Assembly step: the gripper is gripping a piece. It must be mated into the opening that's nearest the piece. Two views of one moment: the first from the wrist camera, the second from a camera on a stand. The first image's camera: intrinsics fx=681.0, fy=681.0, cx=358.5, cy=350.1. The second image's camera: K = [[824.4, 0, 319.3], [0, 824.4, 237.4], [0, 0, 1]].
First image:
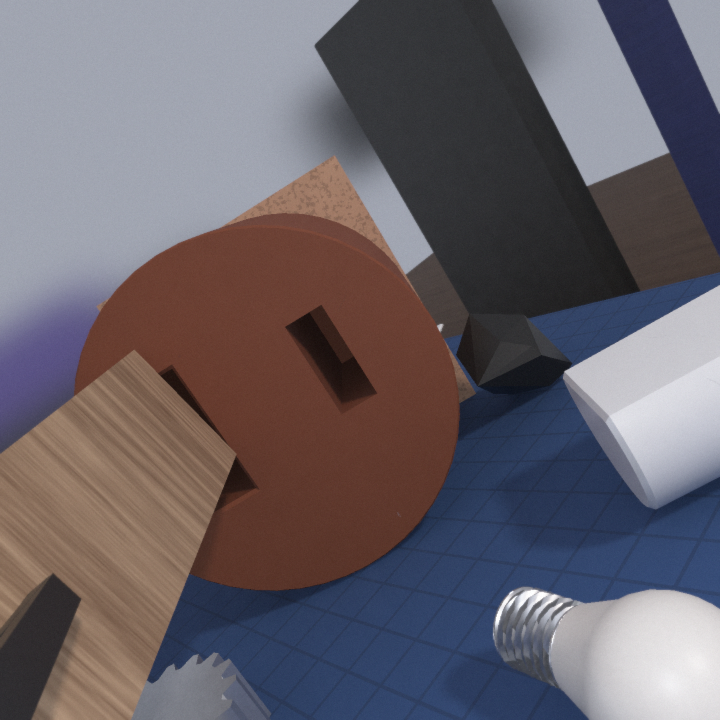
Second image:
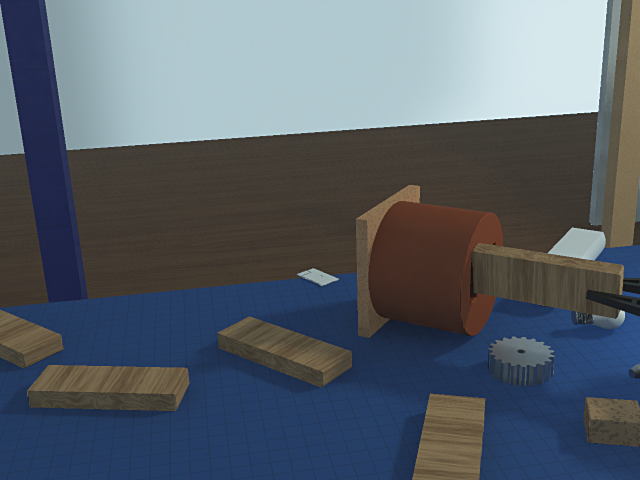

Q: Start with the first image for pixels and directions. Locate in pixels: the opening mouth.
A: (189, 445)
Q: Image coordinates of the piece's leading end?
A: (168, 418)
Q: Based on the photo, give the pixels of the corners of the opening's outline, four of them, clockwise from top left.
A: (121, 400), (171, 369), (255, 489), (207, 517)
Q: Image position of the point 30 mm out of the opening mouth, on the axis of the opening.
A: (159, 496)
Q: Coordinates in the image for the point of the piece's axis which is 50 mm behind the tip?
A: (102, 505)
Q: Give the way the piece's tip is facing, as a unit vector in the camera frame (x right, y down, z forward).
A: [-0.02, -0.23, 0.97]
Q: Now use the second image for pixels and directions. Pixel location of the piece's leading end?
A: (474, 267)
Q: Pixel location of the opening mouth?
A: (474, 278)
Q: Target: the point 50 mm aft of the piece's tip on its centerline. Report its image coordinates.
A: (538, 278)
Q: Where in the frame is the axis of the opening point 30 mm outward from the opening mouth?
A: (511, 284)
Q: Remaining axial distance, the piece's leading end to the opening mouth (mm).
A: 0.2 mm
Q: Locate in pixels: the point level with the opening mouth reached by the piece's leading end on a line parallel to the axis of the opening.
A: (474, 267)
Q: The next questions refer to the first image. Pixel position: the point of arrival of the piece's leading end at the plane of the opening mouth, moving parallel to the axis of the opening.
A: (168, 418)
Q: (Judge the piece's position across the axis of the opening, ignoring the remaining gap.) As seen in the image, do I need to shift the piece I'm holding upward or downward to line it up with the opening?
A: downward
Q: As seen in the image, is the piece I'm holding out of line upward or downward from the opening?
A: upward
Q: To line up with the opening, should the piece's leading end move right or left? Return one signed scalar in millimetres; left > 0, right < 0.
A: -5.0
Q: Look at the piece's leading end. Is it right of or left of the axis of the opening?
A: Left
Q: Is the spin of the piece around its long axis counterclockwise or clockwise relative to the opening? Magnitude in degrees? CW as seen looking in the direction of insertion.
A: Counterclockwise, 9°
